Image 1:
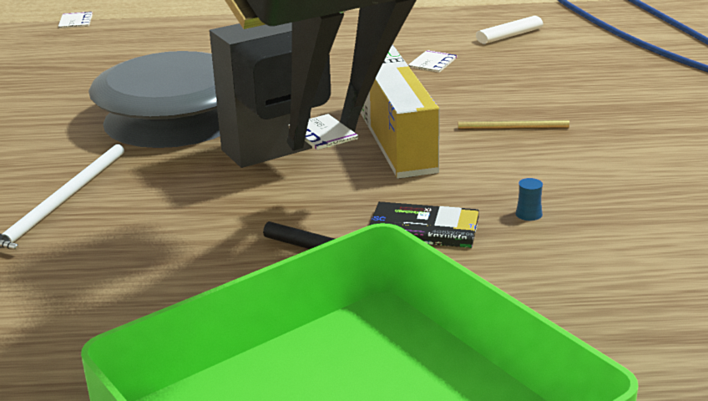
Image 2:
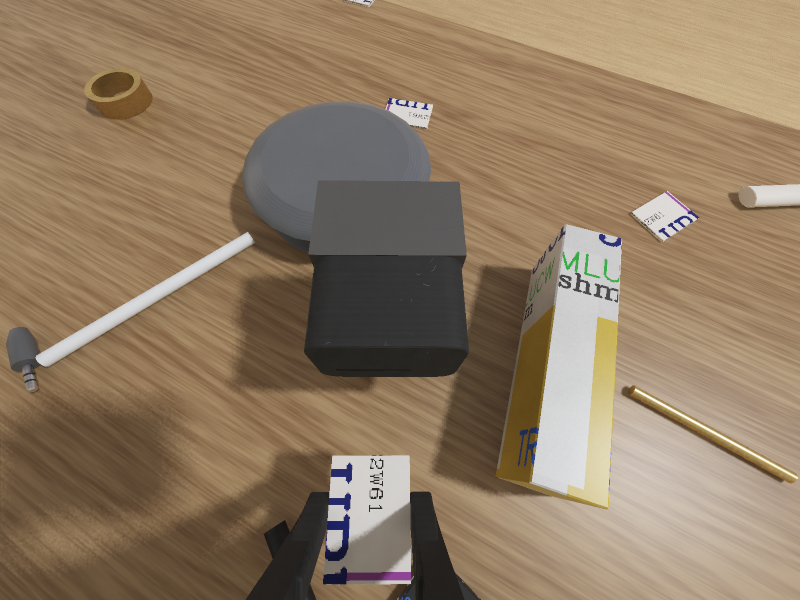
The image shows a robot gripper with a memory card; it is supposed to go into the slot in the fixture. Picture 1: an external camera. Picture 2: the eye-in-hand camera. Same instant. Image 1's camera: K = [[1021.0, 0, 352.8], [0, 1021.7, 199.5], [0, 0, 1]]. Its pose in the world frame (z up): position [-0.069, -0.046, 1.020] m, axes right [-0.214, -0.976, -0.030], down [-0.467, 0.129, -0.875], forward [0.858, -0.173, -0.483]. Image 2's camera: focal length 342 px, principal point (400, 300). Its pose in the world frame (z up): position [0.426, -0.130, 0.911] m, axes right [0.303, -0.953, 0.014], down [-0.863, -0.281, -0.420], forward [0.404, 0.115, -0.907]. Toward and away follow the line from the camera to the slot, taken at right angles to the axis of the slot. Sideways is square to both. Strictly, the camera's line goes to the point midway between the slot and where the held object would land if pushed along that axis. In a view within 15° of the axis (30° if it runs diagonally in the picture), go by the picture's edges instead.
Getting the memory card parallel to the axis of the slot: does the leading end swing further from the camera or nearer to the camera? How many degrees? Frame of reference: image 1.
0°

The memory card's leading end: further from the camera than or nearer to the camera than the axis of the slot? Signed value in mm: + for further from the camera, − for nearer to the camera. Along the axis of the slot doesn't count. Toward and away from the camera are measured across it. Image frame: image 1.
2.8

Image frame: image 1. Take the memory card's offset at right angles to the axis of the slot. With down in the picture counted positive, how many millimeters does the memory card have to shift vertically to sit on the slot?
-2.7 mm

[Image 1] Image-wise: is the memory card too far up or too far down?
Too far down

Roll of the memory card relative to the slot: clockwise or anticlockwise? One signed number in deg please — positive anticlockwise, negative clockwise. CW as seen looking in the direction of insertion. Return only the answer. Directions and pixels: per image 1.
0

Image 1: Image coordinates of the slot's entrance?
(286, 98)

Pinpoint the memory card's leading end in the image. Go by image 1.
(308, 120)

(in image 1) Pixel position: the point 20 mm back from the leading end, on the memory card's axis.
(326, 134)

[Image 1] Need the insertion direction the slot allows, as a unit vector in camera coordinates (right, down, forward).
[-0.50, -0.41, 0.76]

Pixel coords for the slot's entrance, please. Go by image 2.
(373, 370)

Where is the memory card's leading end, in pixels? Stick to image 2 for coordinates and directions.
(371, 455)

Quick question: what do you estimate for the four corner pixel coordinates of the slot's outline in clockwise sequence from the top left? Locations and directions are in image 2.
(335, 369), (410, 369), (409, 371), (336, 371)

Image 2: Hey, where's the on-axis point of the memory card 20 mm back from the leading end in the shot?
(368, 531)

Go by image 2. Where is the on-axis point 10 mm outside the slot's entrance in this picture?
(372, 401)

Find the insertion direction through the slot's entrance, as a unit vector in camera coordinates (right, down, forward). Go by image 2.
[0.00, -0.91, 0.42]

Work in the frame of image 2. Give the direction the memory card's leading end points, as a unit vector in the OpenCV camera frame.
[0.00, -0.91, 0.42]

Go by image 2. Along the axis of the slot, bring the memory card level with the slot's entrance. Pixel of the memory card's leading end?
(373, 373)

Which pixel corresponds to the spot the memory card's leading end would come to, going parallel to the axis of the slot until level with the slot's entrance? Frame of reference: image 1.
(286, 104)
